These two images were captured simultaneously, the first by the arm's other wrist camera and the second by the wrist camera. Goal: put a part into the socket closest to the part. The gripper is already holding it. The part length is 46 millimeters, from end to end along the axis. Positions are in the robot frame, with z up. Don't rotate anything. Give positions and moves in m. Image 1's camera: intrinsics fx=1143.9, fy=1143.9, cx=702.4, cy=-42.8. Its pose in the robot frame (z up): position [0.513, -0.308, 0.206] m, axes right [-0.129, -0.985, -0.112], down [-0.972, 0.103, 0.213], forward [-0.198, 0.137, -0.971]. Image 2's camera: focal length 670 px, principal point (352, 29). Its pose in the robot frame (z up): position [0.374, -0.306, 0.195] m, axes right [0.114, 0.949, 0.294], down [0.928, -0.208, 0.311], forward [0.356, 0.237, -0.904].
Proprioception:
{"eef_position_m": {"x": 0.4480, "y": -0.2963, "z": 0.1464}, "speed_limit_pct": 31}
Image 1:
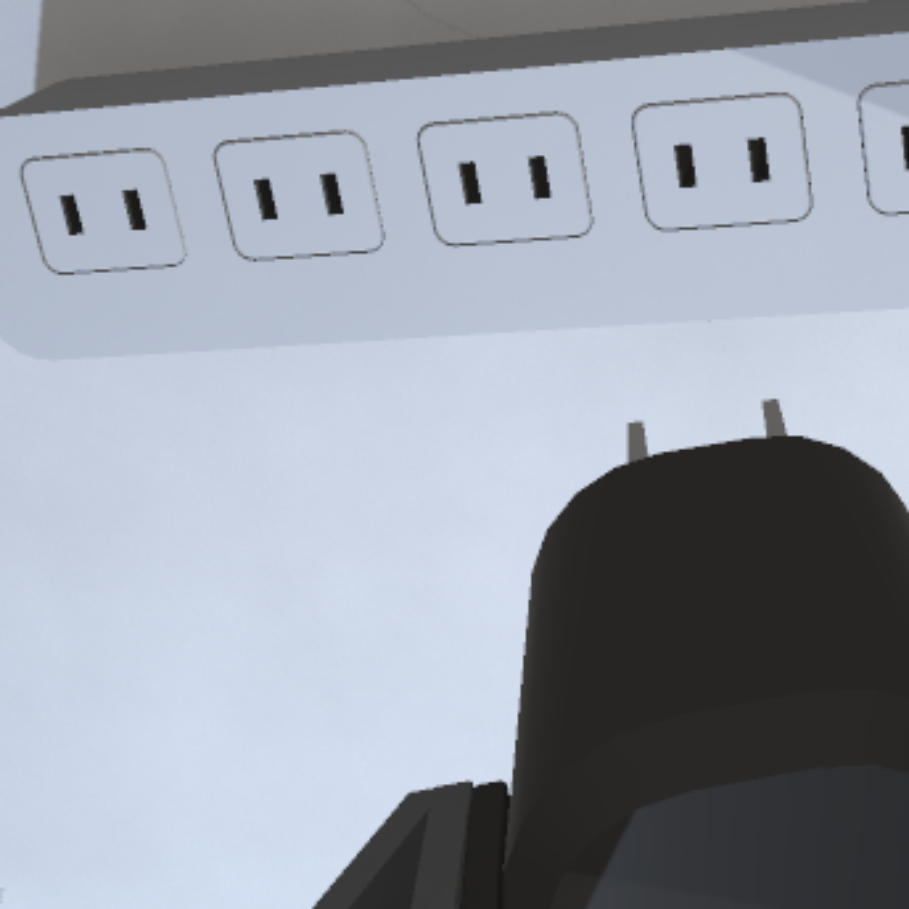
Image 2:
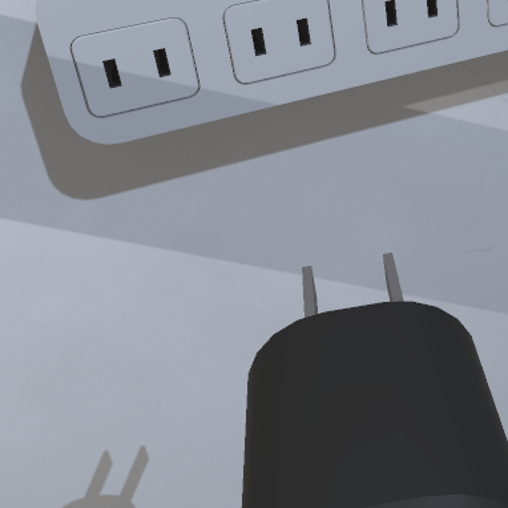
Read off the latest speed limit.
31%
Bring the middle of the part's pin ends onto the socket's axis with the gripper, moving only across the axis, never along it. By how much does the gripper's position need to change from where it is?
{"x": -0.0080, "y": 0.0082, "z": 0.0000}
